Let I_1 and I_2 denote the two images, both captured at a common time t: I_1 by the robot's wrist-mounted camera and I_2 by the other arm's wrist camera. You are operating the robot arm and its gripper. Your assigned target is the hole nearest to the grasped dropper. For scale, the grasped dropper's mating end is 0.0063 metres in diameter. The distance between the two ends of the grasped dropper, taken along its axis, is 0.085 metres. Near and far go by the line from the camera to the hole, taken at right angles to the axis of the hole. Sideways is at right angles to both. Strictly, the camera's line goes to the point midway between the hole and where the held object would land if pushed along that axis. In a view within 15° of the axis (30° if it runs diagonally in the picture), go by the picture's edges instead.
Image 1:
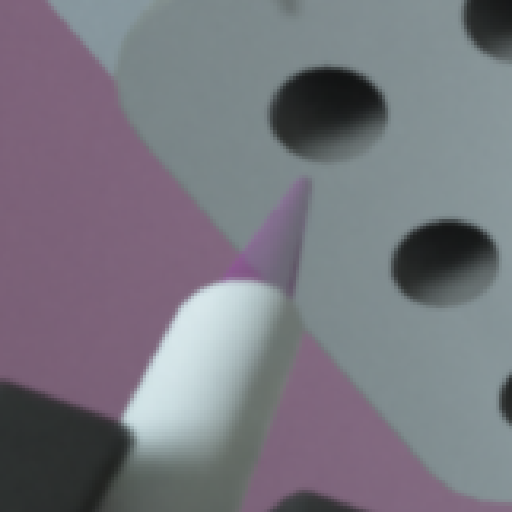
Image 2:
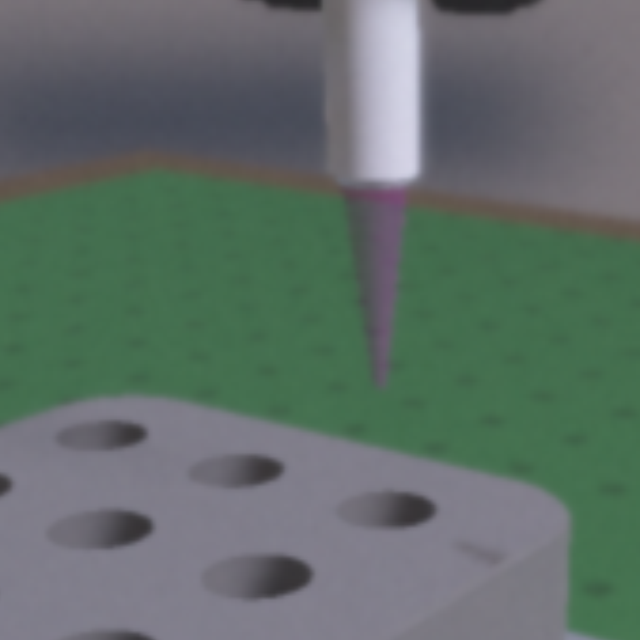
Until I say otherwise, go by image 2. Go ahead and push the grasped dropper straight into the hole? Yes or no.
Yes. It's lined up and straight, so push it straight in.
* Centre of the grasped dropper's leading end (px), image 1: x=304, y=182
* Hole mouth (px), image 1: x=329, y=115
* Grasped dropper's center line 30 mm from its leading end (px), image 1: x=204, y=410
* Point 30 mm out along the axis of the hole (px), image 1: x=247, y=296
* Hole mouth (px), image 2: x=386, y=509
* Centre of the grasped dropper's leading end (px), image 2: x=379, y=386
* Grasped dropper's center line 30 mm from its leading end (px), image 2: x=371, y=78
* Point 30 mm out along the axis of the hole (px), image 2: x=380, y=224
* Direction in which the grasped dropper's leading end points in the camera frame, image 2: [-0.01, 0.89, 0.45]
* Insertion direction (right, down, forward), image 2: [-0.01, 0.89, 0.45]
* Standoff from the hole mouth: 14 mm
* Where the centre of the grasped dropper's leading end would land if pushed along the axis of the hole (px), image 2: x=382, y=512
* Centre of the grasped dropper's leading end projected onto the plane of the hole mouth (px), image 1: x=336, y=110
